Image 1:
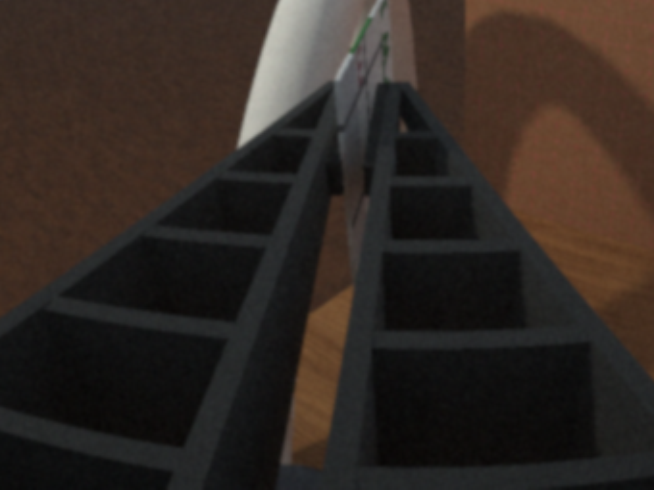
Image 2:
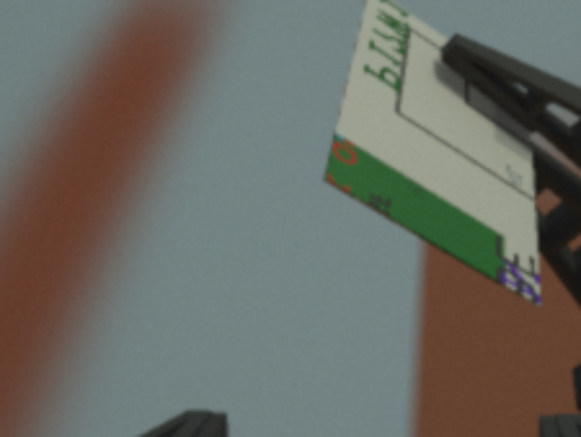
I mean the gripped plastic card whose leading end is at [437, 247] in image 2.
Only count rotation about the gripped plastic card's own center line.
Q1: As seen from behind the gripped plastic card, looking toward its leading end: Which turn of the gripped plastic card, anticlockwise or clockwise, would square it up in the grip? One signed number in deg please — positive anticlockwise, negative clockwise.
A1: 4.7
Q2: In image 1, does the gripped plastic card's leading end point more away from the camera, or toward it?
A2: away
